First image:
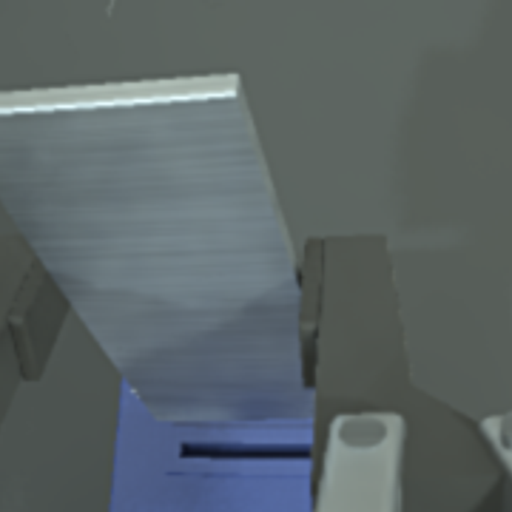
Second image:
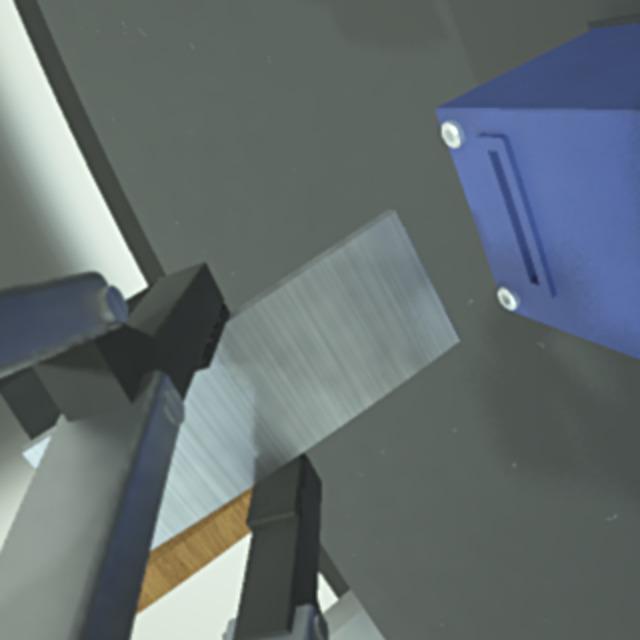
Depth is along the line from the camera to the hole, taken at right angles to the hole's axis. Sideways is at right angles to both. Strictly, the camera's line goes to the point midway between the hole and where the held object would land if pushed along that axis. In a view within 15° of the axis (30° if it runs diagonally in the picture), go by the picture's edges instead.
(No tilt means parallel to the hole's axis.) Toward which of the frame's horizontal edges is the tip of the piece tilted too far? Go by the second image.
Toward the top edge

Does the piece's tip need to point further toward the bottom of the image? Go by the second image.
Yes

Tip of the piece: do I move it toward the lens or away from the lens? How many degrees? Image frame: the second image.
Away from the lens, 6°

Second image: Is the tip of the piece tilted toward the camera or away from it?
toward
